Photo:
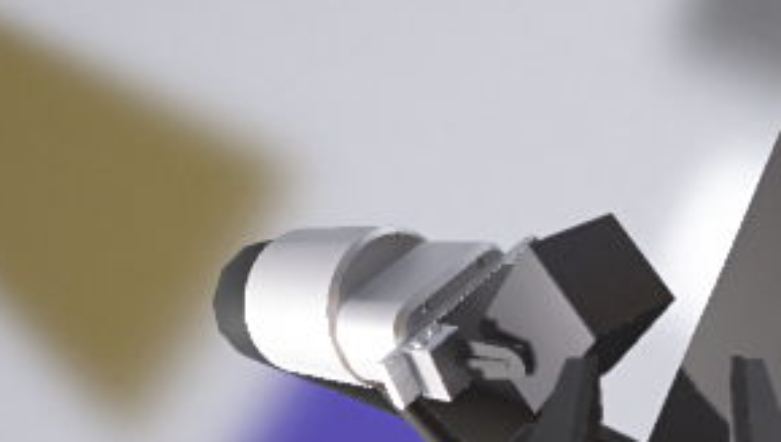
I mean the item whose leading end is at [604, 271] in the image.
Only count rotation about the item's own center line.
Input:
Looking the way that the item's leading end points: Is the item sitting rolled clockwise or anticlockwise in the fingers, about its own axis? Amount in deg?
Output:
15 deg anticlockwise
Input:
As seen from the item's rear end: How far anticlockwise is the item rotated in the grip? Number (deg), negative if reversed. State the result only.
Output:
15
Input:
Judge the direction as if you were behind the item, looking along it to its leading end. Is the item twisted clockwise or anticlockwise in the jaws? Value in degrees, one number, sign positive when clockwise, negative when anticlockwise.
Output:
-15
